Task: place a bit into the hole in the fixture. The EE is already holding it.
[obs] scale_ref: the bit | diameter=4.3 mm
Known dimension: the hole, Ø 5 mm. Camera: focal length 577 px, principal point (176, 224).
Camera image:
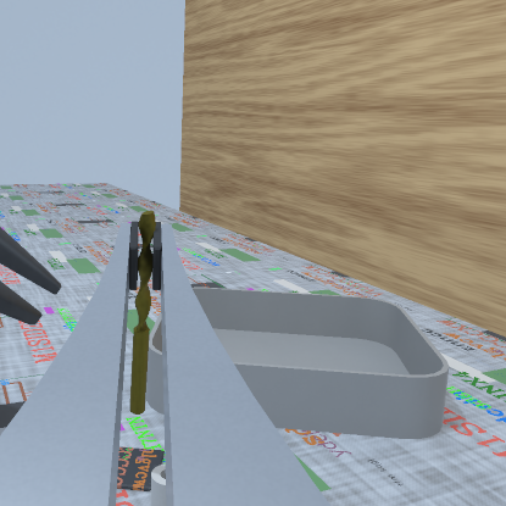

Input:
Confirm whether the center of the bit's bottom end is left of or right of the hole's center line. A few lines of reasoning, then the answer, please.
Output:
Lower end at (137, 410), hole at (169, 474)
Gap along the axis ≈ 17.4 mm
Pushed straight in, it lands at (136, 467)
Its miss has a component of 33.1 px left
Scale that way ≈ 3.55 px/mm
Offset = 33.1 / 3.55 = 9.3 mm
Answer: Left
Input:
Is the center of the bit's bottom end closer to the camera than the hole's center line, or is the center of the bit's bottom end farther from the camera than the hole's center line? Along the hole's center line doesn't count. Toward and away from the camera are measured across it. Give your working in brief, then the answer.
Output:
Lower end at (137, 410), hole at (169, 474)
Gap along the axis ≈ 17.4 mm
Pushed straight in, it lands at (136, 467)
Its miss has a component of 6.5 px farther from the camera
Scale that way ≈ 2.11 px/mm
Offset = 6.5 / 2.11 = 3.1 mm
Answer: Farther
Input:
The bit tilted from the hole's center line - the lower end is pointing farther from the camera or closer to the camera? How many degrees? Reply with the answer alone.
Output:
Farther, 9°
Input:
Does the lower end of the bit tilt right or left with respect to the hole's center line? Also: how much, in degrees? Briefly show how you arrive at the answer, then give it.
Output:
Lower end at (137, 410)
50 mm back along its center line: (146, 243)
If it were straight, that would be at (140, 234)
The difference has a component of 7.1 px right
At about 3.89 px/mm, that's 7.1 / 3.89 = 1.8 mm
Its rear end leans asin(1.8 / 50) = 2° that way, so its lower end points left
Answer: Left, 2°
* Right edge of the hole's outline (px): (178, 474)
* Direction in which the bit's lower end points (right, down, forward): [-0.07, 0.94, 0.33]
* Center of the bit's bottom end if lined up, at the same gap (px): (170, 416)
